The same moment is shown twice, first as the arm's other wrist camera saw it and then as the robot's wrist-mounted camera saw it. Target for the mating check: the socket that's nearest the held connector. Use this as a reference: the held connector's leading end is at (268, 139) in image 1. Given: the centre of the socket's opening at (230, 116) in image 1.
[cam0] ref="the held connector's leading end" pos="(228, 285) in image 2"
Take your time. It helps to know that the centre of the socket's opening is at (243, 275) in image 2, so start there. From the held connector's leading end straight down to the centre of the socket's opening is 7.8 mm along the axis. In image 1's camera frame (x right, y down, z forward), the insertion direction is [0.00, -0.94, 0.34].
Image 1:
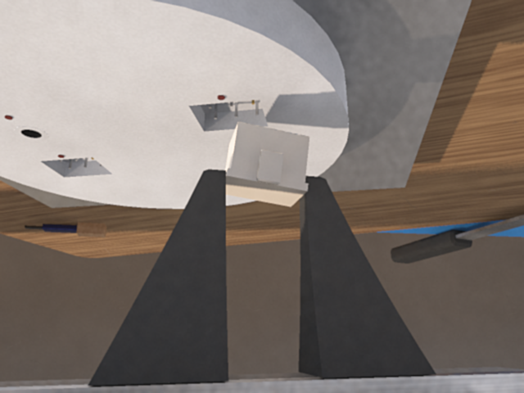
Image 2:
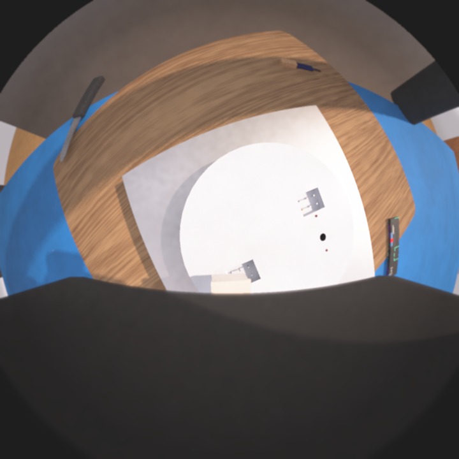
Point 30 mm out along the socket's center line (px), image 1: (227, 220)
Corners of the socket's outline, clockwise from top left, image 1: (188, 105), (259, 99), (268, 126), (204, 131)
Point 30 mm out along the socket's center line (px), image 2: (249, 295)
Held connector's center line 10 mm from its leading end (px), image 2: (230, 291)
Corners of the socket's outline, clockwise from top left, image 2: (225, 270), (253, 259), (261, 278), (234, 290)
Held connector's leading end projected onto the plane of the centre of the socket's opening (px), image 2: (228, 280)
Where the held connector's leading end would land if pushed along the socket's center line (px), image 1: (267, 114)

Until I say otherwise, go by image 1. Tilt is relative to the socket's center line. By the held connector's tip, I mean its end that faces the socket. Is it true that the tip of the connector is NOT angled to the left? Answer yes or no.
yes

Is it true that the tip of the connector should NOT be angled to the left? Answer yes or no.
no

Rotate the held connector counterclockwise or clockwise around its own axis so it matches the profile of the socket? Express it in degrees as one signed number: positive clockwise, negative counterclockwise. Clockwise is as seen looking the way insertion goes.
-22

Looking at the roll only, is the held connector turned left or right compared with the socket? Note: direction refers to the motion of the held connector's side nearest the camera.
Right

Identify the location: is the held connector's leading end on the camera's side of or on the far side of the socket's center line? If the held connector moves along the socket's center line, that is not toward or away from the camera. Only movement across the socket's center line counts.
Camera's side

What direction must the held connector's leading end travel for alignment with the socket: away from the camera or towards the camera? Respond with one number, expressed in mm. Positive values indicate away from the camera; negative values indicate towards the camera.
1.6
